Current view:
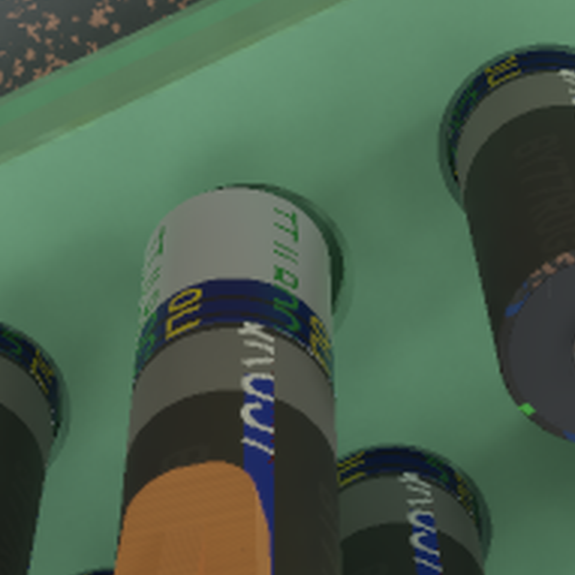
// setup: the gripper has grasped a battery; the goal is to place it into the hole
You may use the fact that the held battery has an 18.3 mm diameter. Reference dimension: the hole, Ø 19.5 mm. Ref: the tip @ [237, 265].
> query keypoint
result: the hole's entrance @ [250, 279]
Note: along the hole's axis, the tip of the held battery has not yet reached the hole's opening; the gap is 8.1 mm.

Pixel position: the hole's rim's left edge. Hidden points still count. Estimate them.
[155, 278]

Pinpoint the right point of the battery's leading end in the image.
[329, 267]

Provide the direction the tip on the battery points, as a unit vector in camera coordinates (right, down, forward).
[0.02, -0.44, 0.90]

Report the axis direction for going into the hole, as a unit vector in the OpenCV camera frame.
[0.02, -0.30, 0.95]

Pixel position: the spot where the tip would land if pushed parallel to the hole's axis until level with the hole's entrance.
[237, 232]

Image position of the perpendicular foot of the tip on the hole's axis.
[250, 314]

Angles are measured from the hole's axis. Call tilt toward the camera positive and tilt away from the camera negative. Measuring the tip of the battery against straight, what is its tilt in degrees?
+8.5°

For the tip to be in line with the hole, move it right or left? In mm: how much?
1.3 mm right

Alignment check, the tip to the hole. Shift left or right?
right

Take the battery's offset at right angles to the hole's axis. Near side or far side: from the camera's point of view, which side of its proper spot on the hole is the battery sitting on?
Near side

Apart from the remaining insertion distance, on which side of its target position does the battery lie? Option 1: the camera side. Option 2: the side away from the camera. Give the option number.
1
